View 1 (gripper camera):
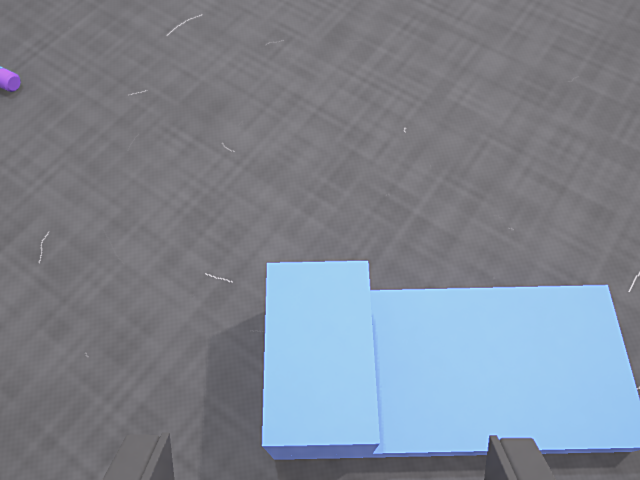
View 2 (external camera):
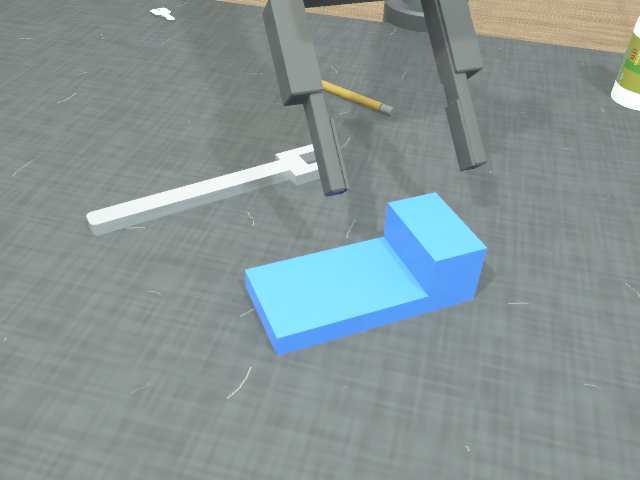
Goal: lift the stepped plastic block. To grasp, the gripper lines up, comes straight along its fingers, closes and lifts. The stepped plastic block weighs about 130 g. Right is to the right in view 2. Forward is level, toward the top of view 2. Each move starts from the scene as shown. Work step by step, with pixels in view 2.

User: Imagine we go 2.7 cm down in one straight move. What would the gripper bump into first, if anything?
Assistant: Path of the gripper's tip: (407, 179) to (402, 215)
Height above the table: 5.0 cm to 2.4 cm
Nothing is in the way.
Answer: Nothing

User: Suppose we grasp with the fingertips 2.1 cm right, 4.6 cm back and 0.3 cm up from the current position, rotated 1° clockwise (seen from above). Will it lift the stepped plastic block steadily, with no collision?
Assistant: Open fingertips: (388, 238) and (519, 211)
Their height above the table: 5.3 cm
Way in: clear.
Between the pads: nothing. They close 1.1 cm short of it.
Answer: No

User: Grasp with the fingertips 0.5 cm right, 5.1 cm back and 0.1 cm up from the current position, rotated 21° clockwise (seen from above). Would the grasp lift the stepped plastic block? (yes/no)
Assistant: Open fingertips: (352, 229) and (502, 235)
Their height above the table: 5.2 cm
Way in: clear.
Between the pads: nothing. They close 0.8 cm to the side of it.
Answer: no

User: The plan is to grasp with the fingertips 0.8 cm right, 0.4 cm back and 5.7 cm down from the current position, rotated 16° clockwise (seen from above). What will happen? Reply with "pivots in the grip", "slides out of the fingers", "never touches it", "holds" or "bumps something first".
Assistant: Open fingertips: (348, 257) and (470, 254)
Their height above the table: -0.6 cm
Way in: a finger hits the table at (343, 233).
Answer: bumps something first
